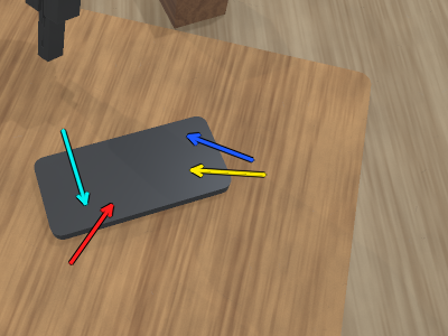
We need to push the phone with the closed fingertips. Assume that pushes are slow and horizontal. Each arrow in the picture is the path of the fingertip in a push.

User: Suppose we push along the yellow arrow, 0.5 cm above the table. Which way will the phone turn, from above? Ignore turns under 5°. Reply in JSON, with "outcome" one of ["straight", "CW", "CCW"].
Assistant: {"outcome": "straight"}
